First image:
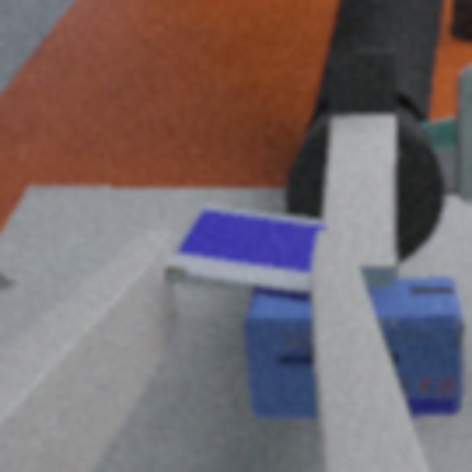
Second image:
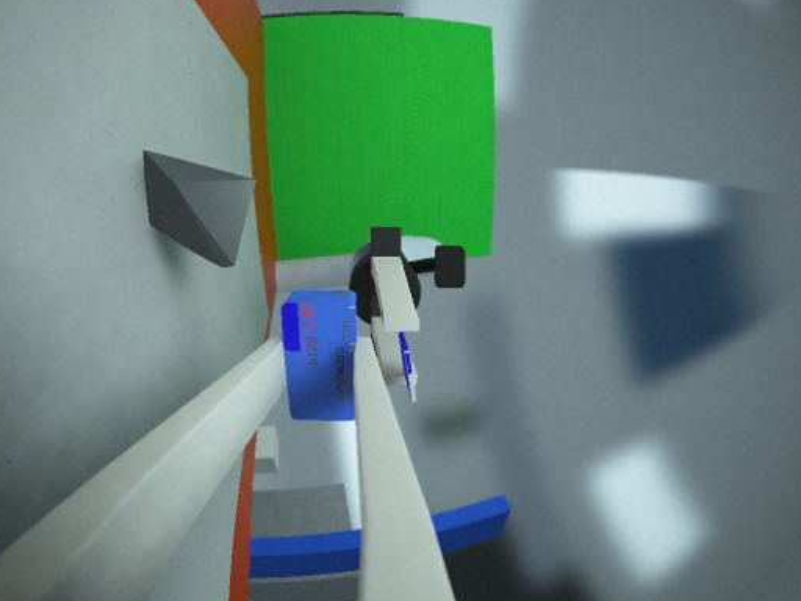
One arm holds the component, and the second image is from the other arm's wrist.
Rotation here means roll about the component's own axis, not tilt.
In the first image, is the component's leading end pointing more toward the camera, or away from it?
away

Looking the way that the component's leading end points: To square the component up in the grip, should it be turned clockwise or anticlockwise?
anticlockwise

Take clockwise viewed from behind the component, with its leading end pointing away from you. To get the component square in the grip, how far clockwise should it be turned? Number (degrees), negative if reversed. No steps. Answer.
-8.9

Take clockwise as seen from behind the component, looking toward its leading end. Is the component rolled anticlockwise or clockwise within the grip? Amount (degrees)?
8.9° clockwise

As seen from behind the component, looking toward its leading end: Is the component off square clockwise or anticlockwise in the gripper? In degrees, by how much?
8.9° clockwise
